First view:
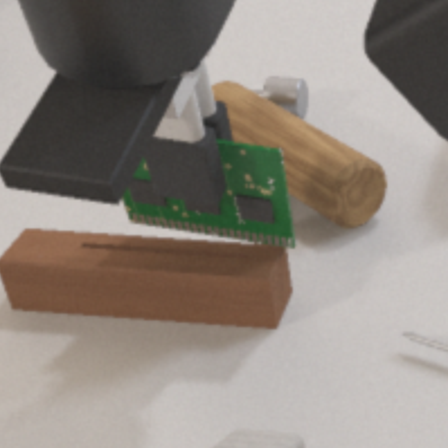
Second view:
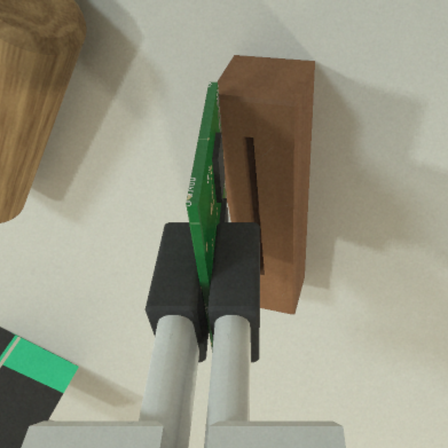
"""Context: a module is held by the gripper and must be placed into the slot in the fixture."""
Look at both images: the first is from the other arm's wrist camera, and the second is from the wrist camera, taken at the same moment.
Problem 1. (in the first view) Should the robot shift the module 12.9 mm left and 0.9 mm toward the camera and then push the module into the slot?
No. Tilt the module's back end 3° right and 16° away from the camera, pivoting on its leading end. Roll it 3° counterclockwise, as seen from its back end. Then make that move, and slide it straight in.
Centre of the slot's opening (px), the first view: (165, 250)
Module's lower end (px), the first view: (213, 234)
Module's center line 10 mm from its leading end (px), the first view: (206, 207)
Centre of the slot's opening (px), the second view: (255, 218)
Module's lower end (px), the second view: (222, 184)
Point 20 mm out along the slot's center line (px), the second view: (229, 283)
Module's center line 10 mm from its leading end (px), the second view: (219, 214)
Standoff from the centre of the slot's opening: 2.1 mm
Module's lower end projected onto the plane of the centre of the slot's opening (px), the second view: (225, 178)
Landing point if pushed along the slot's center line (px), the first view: (214, 240)
